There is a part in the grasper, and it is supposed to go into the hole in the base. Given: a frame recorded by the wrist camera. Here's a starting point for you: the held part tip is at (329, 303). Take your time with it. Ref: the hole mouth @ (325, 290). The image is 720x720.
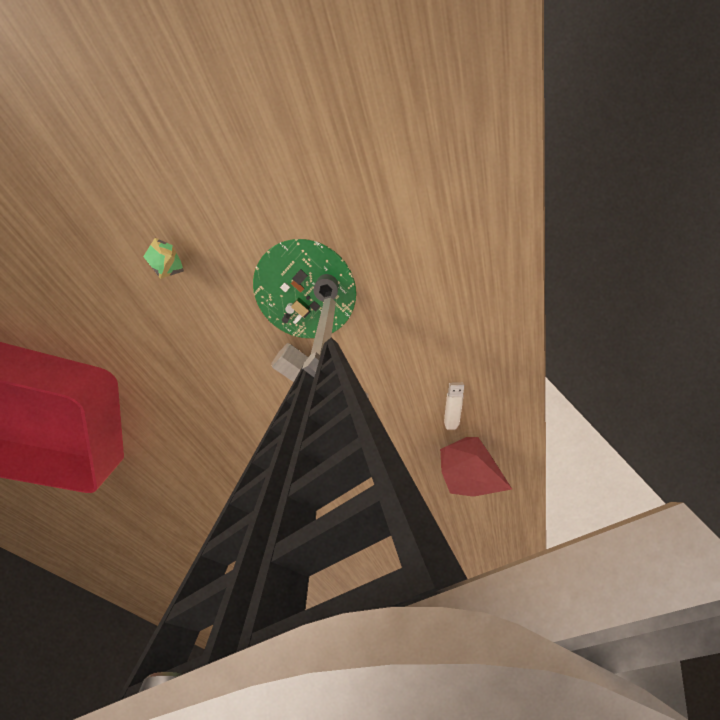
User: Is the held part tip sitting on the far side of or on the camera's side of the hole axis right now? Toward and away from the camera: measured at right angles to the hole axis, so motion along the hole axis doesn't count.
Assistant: far side
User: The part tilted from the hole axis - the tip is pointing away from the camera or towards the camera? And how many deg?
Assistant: 2° away
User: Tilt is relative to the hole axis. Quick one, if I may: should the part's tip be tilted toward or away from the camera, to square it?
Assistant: Toward
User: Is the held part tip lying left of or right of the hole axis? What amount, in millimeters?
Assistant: 4.7 mm right
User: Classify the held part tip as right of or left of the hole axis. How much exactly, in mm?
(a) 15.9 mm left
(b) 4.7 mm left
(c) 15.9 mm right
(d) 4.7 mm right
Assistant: d
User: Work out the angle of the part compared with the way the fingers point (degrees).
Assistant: 2
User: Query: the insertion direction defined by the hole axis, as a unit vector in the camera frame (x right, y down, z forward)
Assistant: [-0.01, -0.52, 0.86]
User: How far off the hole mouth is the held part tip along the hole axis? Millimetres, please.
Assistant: 11.7 mm
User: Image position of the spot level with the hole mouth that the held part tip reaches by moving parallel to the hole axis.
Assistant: (331, 297)
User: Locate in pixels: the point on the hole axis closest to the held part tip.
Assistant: (323, 296)
